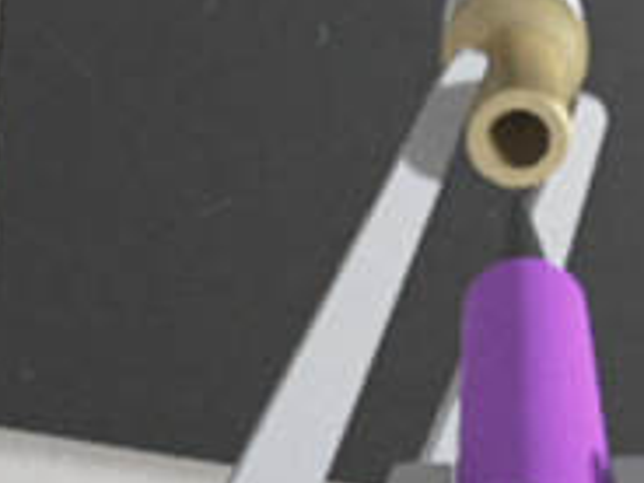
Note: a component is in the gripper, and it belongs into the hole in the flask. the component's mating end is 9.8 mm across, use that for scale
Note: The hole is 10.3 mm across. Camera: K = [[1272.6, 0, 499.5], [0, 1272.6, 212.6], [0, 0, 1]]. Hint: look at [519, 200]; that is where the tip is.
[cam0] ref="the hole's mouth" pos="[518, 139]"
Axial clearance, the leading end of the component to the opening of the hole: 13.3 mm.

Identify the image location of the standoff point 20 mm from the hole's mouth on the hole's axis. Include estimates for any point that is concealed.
[520, 187]
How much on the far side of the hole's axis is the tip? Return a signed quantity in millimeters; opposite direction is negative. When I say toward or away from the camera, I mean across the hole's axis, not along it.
4.7
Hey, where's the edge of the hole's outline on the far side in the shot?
[520, 170]
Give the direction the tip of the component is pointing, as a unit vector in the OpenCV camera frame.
[0.00, -0.39, 0.92]
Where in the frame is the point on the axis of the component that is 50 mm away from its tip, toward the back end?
[526, 370]
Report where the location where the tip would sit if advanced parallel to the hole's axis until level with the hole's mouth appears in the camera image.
[517, 168]
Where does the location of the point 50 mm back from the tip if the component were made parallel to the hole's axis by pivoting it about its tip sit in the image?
[526, 370]
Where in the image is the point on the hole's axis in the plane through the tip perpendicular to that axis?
[520, 170]
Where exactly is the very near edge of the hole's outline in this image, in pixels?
[517, 108]
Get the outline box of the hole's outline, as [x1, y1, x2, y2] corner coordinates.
[485, 108, 551, 170]
